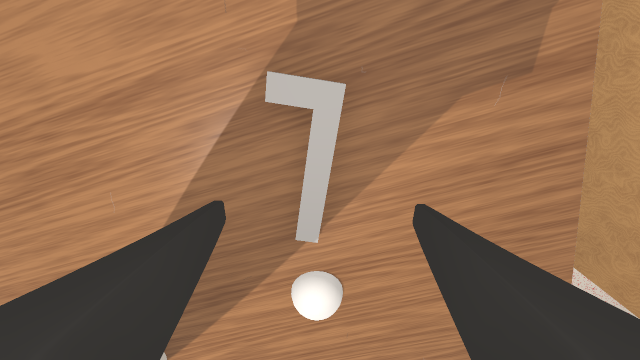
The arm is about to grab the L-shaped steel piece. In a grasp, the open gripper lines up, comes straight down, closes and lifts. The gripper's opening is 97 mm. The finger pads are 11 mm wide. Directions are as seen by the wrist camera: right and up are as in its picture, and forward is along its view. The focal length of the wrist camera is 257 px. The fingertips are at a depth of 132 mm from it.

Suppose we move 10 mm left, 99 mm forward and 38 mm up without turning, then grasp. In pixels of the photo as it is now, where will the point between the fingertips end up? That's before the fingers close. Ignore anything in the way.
(308, 155)

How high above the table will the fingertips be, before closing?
8 mm

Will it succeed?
Yes
